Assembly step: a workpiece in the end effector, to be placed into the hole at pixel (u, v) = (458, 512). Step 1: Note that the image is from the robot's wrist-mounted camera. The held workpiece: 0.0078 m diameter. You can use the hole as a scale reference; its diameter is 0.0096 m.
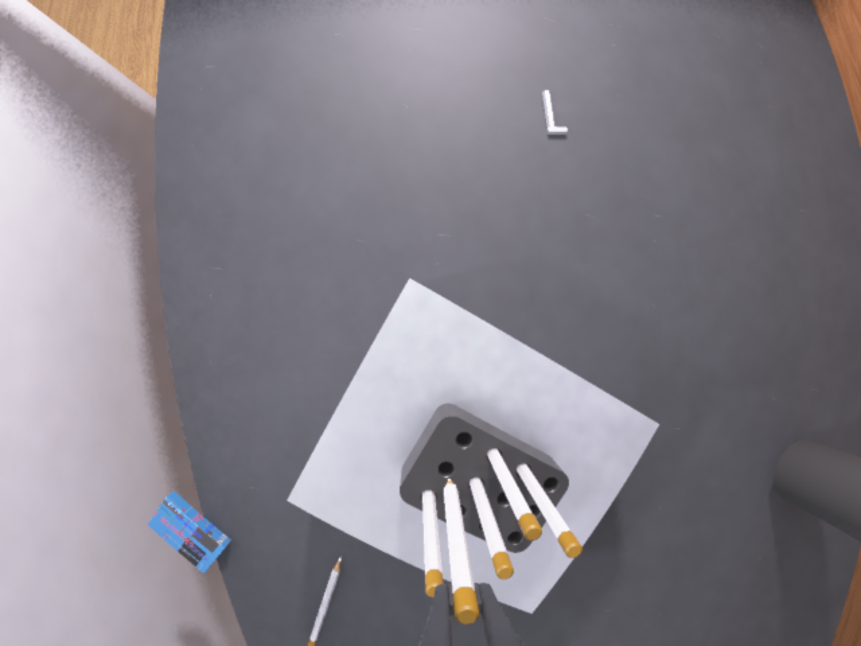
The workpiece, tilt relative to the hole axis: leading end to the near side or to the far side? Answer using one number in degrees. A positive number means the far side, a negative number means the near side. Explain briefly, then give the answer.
If it were straight, the workpiece would be seen about 22° from end-on
It's seen about 19° from end-on
Its rear end leans 22 - 19 = 3° to the near side, so its leading end points to the far side
Answer: 3
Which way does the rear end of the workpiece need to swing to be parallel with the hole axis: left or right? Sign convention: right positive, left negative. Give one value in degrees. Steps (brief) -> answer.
Leading end at [449, 479]
50 mm back along its center line: [453, 511]
If it were straight, that would be at [456, 516]
The difference has a component of 1.6 px left
At about 2.04 px/mm, that's 1.6 / 2.04 = 0.8 mm
Its rear end leans asin(0.8 / 50) = 1° that way, so its leading end points right
Answer: 1
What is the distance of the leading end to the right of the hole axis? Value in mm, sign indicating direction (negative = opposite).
-1.9
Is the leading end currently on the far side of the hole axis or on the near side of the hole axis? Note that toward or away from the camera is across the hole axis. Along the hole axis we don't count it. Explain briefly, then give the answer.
Leading end at [449, 479], hole at [458, 512]
Gap along the axis ≈ 13.6 mm
Pushed straight in, it lands at [447, 471]
Its miss has a component of 41.8 px to the near side
Scale that way ≈ 1.43 px/mm
Offset = 41.8 / 1.43 = 29.2 mm
Answer: near side
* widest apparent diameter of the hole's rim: 15 px
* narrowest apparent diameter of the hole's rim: 13 px
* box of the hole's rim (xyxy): [451, 505, 466, 518]
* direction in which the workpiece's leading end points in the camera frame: [0.00, 0.00, 1.00]
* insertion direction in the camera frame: [-0.03, -0.04, 1.00]
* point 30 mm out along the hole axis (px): [463, 533]
